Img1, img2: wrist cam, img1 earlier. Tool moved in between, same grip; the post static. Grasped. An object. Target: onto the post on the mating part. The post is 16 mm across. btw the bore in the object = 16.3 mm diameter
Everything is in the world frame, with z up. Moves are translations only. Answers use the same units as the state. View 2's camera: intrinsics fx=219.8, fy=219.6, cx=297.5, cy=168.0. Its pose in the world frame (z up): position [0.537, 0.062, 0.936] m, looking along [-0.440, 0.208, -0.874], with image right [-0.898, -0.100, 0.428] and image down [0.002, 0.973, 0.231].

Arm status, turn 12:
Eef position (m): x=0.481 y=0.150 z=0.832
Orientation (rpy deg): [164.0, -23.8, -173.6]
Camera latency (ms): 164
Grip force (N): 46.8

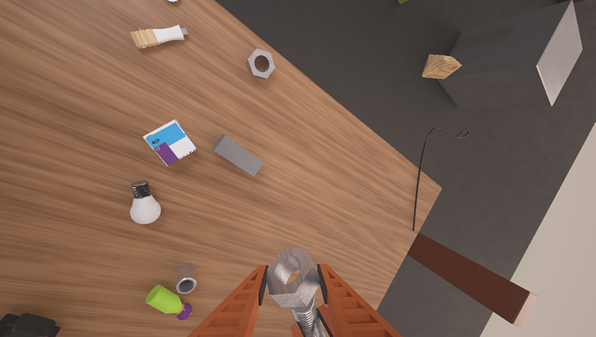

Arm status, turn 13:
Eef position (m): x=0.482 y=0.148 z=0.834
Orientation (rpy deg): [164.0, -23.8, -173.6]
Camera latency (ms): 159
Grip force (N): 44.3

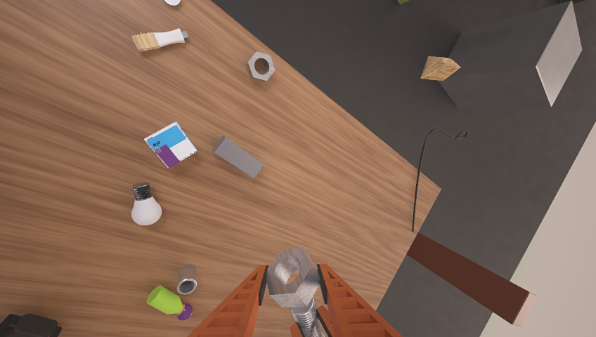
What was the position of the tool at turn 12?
x=0.481 y=0.150 z=0.832
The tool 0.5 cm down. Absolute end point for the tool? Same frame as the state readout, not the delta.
x=0.482 y=0.148 z=0.829
